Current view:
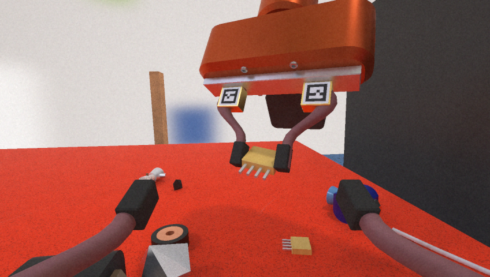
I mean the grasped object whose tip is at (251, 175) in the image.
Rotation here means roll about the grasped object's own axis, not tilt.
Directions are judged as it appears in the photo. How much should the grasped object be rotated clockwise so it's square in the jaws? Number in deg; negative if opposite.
-9

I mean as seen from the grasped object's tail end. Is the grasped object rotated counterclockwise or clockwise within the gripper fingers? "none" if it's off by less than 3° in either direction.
counterclockwise

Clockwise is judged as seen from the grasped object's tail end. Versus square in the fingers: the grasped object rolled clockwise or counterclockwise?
counterclockwise

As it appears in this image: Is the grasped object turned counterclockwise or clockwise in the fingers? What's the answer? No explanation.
clockwise
